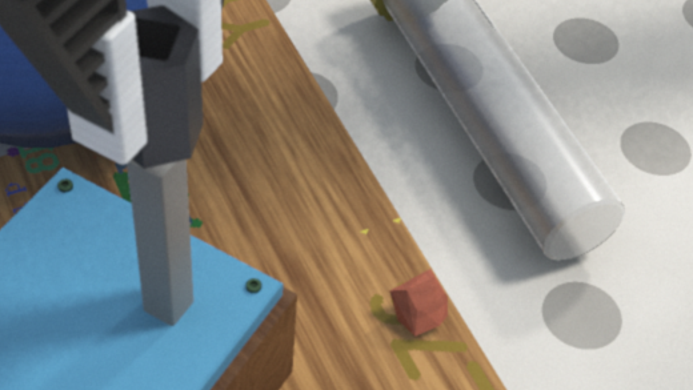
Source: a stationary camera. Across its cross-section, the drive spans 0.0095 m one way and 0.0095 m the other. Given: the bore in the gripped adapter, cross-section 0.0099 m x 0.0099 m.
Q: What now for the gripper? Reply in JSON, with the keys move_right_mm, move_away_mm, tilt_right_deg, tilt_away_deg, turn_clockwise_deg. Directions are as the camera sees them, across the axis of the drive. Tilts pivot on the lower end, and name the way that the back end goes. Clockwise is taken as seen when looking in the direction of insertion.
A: {"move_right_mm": -0.7, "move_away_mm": 5.7, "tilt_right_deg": 0, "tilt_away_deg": 1, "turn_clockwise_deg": 20}
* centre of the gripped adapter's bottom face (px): [157, 134]
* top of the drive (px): [156, 155]
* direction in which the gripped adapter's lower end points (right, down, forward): [-0.07, 0.63, 0.77]
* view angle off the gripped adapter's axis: 41°
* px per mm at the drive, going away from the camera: 3.5
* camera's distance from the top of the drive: 26.6 cm
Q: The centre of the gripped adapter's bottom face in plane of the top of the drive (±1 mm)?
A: no
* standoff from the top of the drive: 1.30 cm
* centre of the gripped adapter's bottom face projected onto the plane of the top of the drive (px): [161, 174]
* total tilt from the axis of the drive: 1°
